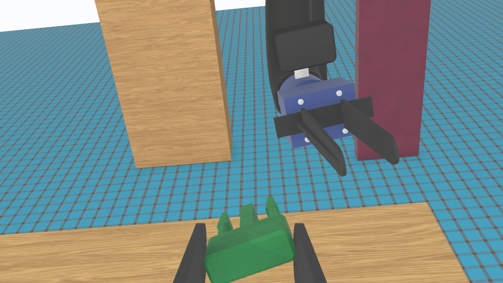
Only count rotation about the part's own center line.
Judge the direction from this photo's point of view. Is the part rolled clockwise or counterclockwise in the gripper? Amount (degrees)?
20 degrees counterclockwise
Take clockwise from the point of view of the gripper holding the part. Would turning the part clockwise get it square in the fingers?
yes
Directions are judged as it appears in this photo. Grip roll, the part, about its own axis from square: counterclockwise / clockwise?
counterclockwise
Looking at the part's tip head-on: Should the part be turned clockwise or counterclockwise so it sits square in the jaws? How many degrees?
20 degrees counterclockwise
